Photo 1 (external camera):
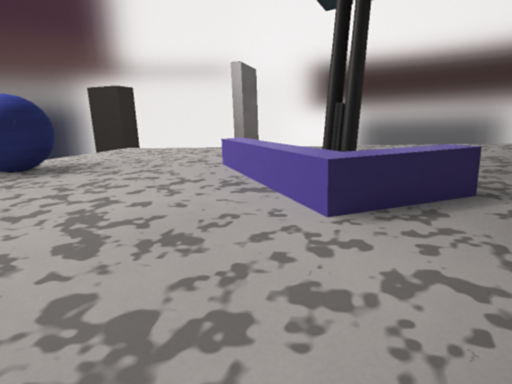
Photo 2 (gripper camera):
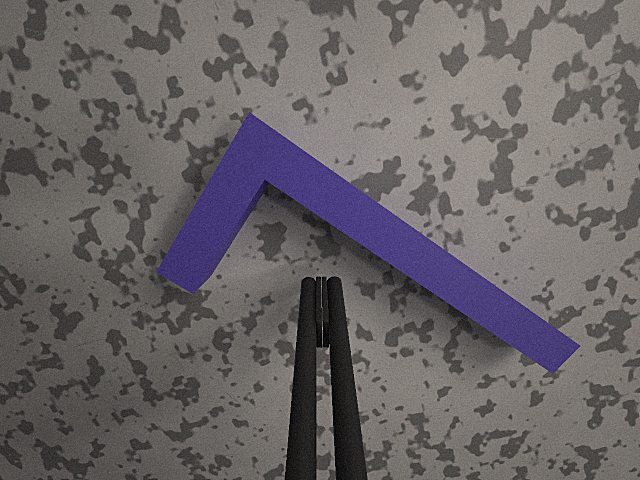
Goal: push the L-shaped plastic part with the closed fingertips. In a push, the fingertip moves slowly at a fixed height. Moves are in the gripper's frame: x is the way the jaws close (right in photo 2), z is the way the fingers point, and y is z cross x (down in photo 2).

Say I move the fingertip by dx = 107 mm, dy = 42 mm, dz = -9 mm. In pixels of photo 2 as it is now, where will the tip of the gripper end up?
(574, 375)

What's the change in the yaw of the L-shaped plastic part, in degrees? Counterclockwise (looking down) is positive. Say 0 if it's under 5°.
0
